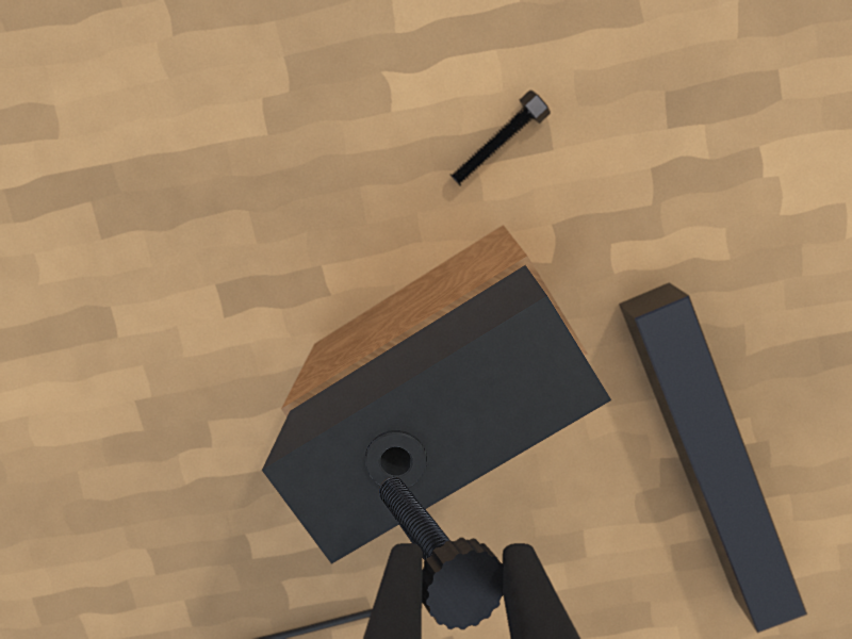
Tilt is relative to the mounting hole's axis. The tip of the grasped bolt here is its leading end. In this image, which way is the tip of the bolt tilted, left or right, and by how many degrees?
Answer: Left, 20 degrees

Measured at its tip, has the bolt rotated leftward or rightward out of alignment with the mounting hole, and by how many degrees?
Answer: Leftward, 20°

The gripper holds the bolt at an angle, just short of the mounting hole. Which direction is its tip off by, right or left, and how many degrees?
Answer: Left, 20 degrees

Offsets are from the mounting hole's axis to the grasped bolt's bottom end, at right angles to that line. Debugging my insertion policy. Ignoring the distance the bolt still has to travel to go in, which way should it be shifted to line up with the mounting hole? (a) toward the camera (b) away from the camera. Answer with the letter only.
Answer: b

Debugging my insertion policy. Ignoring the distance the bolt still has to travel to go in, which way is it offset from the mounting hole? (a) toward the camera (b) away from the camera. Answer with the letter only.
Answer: a

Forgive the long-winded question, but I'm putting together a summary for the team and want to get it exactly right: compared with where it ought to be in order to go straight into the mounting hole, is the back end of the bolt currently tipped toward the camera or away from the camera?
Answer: Toward
